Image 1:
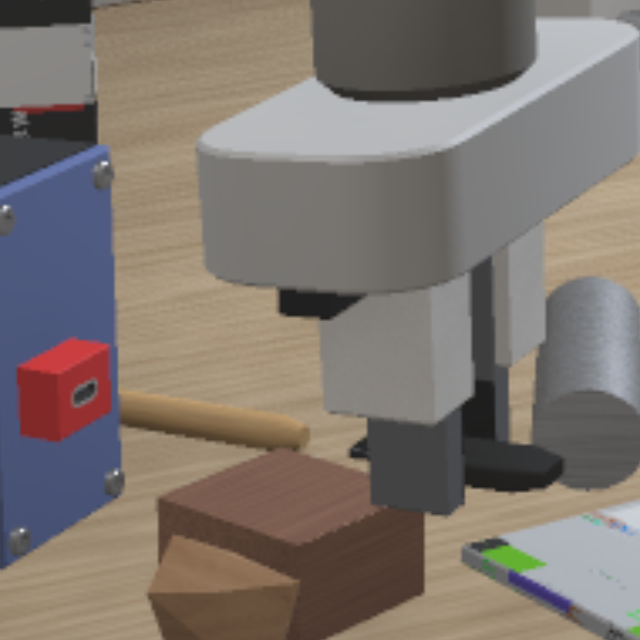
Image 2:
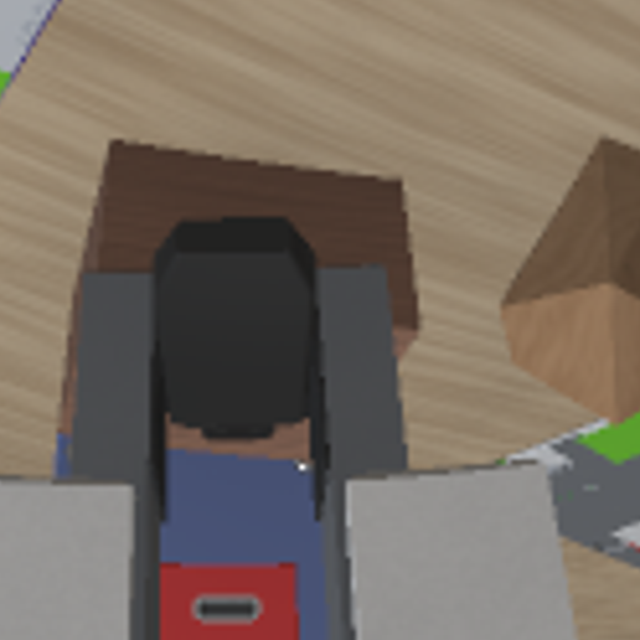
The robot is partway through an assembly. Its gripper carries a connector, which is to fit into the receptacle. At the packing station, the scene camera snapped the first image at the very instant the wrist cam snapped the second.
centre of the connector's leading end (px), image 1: [356, 447]
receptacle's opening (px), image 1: [84, 393]
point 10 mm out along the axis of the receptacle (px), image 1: [123, 399]
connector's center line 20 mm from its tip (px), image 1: [449, 459]
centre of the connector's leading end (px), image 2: [238, 431]
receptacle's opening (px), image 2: [226, 608]
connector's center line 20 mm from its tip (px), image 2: [236, 351]
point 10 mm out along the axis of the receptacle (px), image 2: [225, 590]
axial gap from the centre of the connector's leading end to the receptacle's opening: 67.2 mm
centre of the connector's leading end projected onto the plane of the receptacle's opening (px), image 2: [241, 606]
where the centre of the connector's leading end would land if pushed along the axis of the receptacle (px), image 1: [79, 398]
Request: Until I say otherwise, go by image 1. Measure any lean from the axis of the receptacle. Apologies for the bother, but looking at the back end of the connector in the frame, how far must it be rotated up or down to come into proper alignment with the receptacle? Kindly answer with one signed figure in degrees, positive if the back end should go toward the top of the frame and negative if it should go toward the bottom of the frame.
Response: -2°
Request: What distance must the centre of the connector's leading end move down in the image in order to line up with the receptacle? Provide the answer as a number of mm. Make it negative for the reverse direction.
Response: -1.4
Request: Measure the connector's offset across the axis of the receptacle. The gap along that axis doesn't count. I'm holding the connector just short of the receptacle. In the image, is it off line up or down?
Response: down
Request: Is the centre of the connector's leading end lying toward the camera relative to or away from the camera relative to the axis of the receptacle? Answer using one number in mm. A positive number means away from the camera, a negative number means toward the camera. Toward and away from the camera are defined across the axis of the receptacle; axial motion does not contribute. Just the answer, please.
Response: -1.9
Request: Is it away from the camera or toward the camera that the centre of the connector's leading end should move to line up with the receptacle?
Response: away
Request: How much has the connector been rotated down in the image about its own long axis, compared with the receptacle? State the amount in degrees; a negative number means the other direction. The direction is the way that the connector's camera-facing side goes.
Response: 1
